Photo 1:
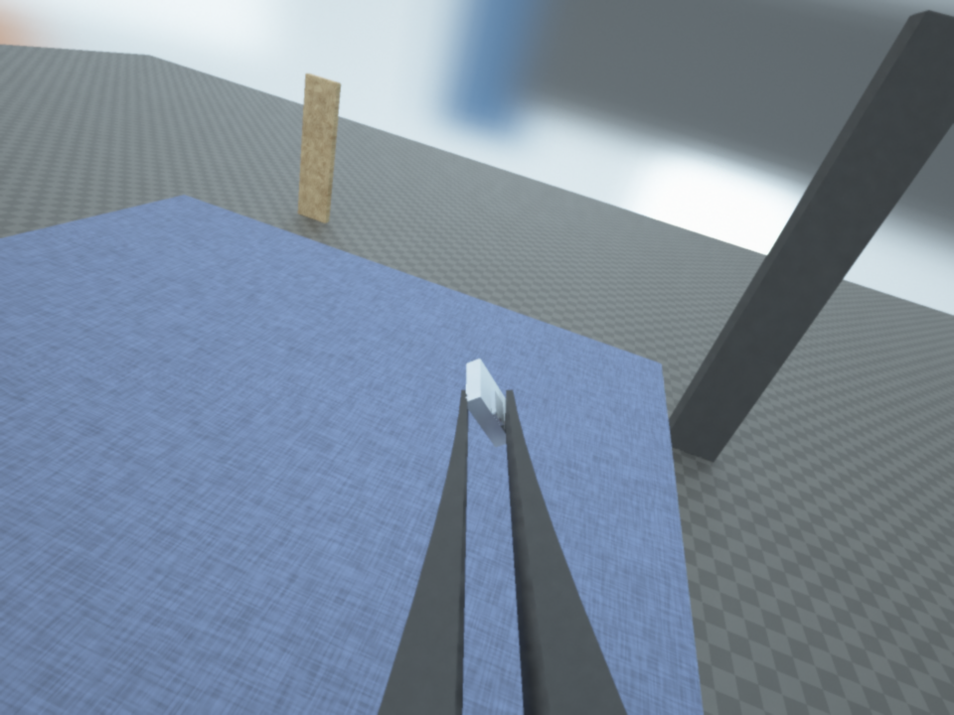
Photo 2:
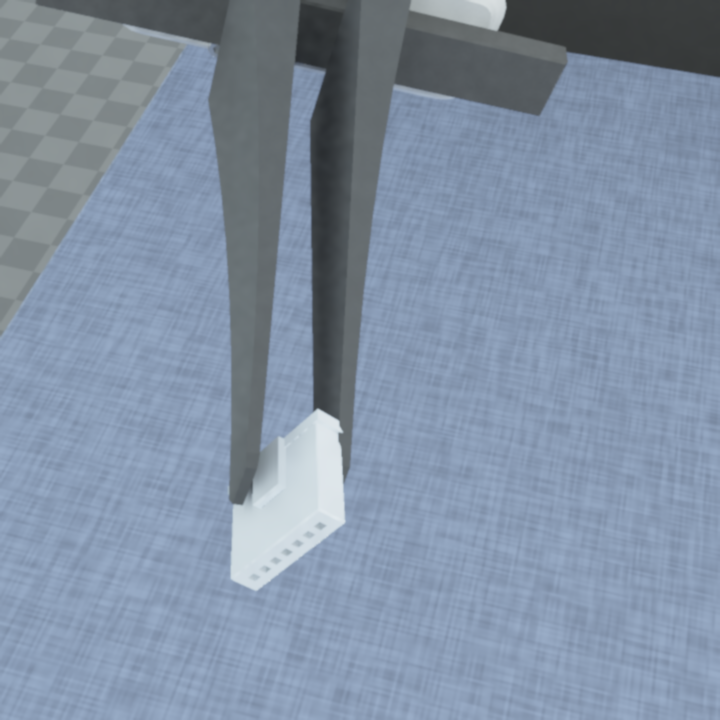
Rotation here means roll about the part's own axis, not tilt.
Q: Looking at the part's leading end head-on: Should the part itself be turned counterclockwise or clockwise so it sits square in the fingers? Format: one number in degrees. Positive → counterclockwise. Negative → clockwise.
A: 26

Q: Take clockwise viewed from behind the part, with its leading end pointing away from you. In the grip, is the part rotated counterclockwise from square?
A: Yes

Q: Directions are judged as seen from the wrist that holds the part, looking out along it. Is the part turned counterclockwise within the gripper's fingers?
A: Yes
